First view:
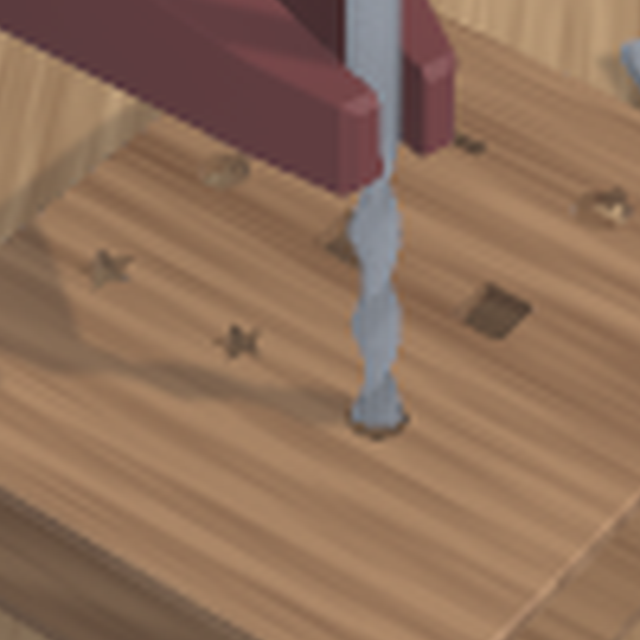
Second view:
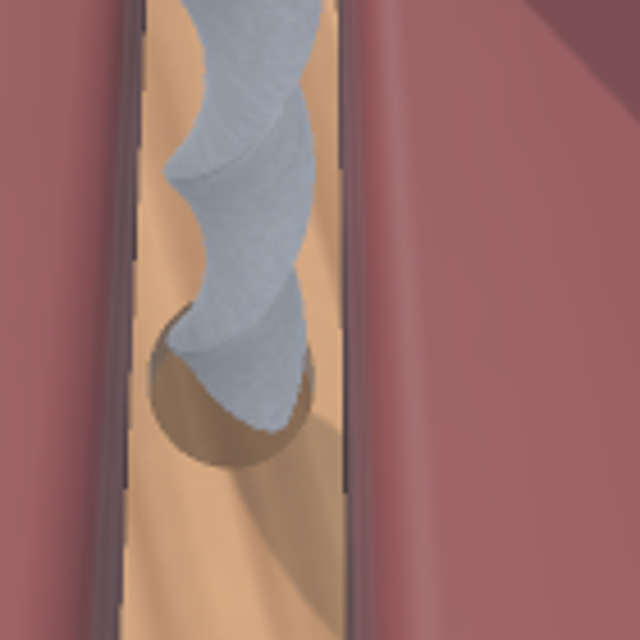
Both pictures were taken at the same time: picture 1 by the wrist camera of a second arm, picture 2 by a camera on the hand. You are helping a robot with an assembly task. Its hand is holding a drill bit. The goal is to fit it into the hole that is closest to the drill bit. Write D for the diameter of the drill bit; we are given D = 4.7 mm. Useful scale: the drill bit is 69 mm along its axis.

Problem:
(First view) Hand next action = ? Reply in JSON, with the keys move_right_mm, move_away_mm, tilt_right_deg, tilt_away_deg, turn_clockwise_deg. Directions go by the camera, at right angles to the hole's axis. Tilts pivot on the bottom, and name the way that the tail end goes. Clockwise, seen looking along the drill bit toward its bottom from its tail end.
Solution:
{"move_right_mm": 0.1, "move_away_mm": 0.1, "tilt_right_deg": 0, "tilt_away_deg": 0, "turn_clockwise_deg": 0}
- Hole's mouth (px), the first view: (377,418)
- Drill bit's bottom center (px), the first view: (376,418)
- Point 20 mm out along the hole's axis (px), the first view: (375,264)
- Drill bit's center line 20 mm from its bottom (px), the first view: (374,264)
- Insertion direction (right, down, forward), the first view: [-0.07, 0.70, 0.71]
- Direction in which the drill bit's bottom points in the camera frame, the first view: [-0.07, 0.70, 0.71]
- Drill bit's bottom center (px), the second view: (235,375)
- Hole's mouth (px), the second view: (231,377)
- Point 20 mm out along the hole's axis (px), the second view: (234,89)
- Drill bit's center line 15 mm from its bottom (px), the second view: (238,167)
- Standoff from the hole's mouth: 0 mm
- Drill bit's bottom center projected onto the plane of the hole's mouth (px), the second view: (235,377)
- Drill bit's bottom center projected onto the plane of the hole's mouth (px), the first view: (376,419)
